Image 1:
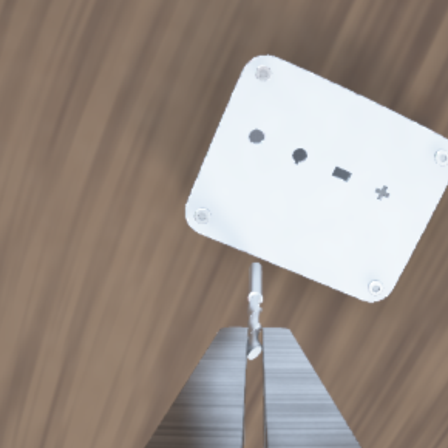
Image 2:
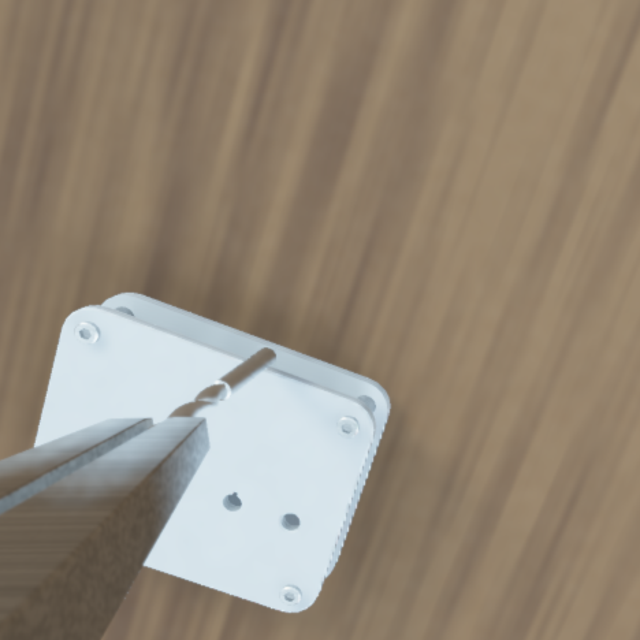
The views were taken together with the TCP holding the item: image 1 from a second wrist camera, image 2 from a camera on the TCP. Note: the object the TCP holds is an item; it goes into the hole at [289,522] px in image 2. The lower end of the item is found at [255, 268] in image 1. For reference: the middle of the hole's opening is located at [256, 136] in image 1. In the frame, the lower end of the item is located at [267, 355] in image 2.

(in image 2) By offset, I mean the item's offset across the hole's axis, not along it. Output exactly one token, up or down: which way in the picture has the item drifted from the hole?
up

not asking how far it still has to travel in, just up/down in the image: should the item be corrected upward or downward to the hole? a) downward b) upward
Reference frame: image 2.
a

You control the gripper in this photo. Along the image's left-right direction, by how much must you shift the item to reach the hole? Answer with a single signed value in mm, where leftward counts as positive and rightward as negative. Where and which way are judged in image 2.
-0.7 mm

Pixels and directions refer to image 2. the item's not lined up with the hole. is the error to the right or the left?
to the left

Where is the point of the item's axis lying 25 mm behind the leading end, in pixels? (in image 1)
[255, 302]

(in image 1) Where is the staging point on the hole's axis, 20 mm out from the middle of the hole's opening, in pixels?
[256, 146]

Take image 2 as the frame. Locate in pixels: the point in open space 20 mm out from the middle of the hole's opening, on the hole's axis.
[254, 570]

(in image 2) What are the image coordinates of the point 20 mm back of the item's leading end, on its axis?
[227, 385]

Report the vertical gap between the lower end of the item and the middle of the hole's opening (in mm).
0.1

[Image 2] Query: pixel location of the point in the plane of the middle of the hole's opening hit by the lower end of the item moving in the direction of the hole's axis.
[267, 355]

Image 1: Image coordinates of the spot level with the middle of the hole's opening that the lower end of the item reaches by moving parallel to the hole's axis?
[255, 268]
